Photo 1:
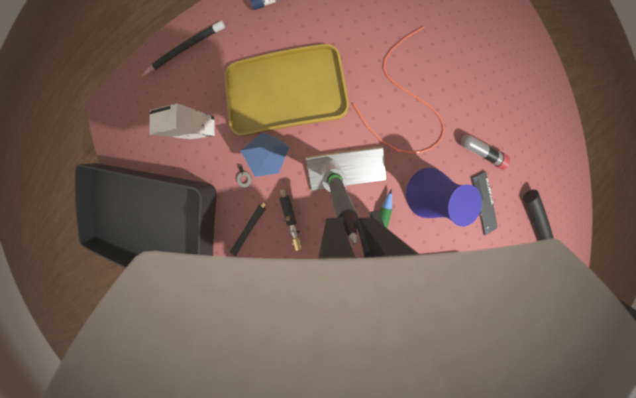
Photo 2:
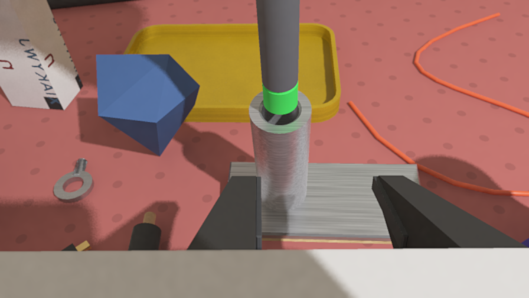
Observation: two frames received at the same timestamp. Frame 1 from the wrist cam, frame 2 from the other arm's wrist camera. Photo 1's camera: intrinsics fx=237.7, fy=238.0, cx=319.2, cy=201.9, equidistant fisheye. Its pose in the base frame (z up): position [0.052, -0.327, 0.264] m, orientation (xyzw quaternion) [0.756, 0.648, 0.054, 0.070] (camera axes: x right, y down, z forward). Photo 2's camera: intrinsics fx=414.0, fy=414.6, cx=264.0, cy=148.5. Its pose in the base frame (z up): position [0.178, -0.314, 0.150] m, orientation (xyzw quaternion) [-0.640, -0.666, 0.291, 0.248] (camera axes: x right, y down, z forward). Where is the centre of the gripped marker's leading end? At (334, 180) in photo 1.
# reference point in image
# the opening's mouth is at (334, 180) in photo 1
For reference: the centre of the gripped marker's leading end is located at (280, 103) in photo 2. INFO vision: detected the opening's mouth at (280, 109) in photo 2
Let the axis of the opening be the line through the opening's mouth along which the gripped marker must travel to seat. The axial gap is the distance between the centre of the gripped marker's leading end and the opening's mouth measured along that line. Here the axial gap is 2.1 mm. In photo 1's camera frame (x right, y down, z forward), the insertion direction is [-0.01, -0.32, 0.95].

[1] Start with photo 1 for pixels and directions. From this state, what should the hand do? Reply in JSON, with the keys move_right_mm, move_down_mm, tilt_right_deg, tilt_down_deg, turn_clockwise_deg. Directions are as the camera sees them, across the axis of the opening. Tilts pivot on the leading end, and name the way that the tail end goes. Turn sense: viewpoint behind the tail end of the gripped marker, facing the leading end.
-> {"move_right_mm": -0.1, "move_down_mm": 0.6, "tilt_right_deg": 0, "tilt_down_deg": 0, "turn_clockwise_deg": 0}
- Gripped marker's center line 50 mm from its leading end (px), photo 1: (340, 198)
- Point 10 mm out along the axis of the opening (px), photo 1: (335, 183)
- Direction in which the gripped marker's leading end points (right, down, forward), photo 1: [-0.02, -0.32, 0.95]
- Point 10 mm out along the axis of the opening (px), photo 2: (279, 87)
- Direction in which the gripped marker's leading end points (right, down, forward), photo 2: [0.05, 0.59, 0.80]
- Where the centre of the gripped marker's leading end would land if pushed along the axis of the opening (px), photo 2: (280, 107)
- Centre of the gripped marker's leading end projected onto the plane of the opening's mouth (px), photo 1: (334, 180)
